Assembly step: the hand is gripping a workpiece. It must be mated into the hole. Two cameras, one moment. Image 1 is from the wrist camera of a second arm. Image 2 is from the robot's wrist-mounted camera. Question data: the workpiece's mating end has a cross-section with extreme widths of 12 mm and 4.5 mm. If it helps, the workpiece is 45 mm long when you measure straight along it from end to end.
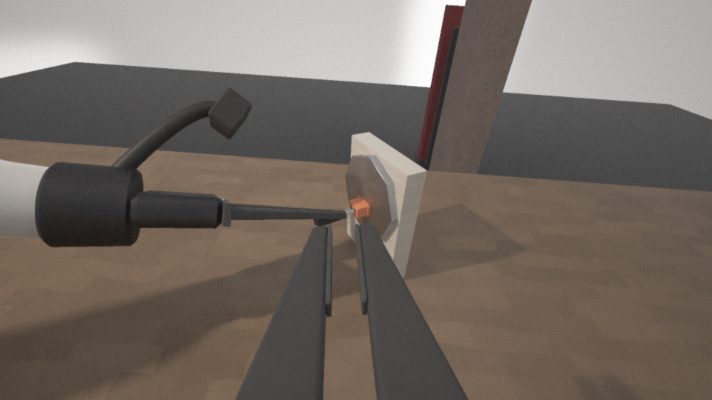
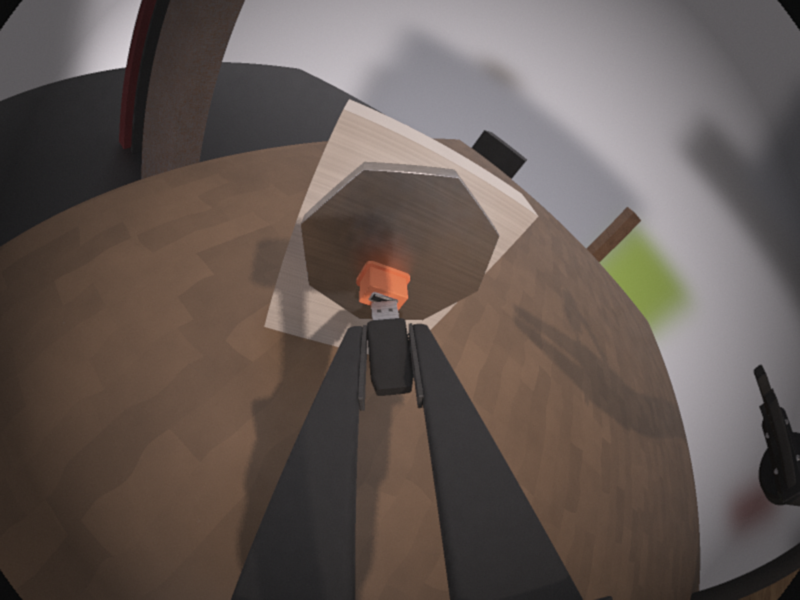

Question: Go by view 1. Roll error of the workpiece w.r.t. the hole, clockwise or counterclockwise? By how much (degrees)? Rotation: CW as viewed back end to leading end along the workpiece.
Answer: 28 degrees counterclockwise
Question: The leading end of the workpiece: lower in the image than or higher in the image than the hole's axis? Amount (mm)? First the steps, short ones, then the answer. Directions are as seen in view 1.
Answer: Leading end at (351, 210), hole at (352, 209)
Gap along the axis ≈ 1.9 mm
Pushed straight in, it lands at (352, 210)
Its miss has a component of 0.7 px down in the image
Scale that way ≈ 0.87 px/mm
Offset = 0.7 / 0.87 = 0.8 mm
Final answer: 0.8 mm lower
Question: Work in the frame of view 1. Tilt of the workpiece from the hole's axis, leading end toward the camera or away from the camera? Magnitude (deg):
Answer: 3 degrees away
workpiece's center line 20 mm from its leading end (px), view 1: (336, 215)
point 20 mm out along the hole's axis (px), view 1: (337, 213)
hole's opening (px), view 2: (383, 300)
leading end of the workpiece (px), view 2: (383, 304)
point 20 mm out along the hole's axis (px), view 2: (384, 334)
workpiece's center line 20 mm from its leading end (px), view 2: (387, 339)
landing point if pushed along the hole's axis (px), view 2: (383, 301)
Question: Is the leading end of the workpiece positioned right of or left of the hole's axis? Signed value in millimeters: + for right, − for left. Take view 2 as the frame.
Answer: 0.1
